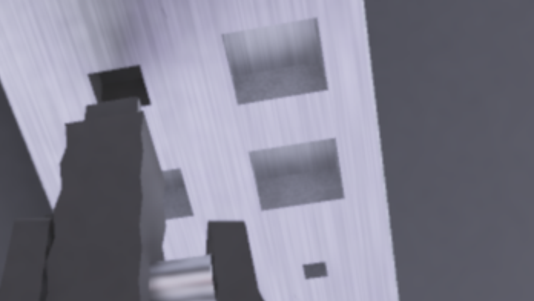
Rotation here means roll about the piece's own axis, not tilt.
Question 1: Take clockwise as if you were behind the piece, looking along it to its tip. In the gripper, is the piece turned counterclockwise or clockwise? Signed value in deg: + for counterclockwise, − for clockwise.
+14
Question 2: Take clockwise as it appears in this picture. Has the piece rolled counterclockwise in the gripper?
yes
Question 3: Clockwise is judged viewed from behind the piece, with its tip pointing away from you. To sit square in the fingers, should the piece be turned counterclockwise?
no
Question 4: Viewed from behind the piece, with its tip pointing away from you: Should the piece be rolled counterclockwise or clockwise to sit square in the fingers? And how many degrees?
14° clockwise
